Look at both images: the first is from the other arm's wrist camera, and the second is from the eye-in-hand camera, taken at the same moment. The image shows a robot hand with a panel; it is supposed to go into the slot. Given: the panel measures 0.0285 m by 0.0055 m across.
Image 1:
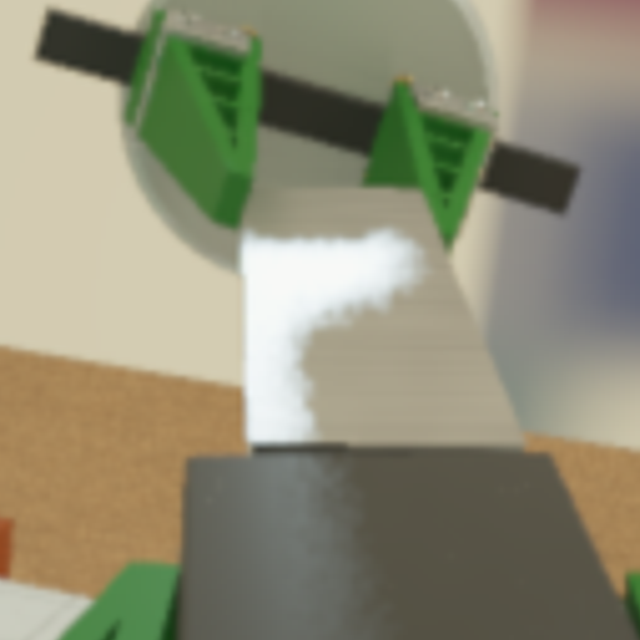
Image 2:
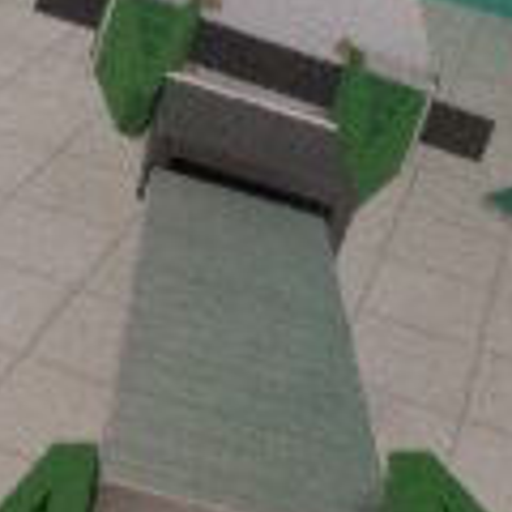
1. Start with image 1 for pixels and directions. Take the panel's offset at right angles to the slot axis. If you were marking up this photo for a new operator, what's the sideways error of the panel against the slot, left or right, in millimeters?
Right, 3 mm
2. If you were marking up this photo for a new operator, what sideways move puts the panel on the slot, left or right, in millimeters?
Left, 3 mm
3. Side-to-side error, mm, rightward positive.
3 mm
